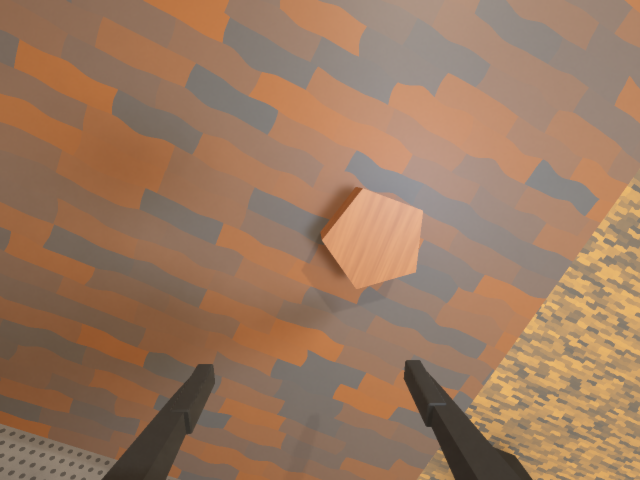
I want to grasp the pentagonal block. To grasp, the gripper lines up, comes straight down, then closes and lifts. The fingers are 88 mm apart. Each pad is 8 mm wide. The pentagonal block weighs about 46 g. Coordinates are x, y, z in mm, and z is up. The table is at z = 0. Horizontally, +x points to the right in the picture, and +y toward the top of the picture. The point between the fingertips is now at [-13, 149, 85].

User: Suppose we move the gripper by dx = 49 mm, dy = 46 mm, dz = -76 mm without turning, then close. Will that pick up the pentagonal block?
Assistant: Yes

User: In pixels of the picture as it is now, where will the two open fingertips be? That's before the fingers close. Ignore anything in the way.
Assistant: [316, 238] and [439, 237]

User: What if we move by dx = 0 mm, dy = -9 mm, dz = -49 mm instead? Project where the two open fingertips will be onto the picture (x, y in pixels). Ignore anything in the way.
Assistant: [242, 331] and [377, 329]

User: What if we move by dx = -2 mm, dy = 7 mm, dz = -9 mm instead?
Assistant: [214, 347] and [394, 344]

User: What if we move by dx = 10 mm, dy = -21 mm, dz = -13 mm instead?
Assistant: [246, 389] and [412, 385]

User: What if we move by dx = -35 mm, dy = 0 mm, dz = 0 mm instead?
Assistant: [137, 375] and [330, 371]
